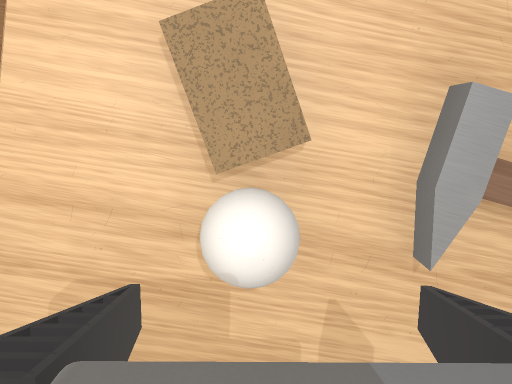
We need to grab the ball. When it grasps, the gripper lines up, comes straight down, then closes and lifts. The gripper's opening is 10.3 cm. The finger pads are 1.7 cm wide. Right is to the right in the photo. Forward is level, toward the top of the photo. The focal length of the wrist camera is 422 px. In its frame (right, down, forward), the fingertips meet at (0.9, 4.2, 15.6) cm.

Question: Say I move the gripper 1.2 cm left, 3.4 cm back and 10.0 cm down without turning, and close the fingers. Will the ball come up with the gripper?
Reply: No.
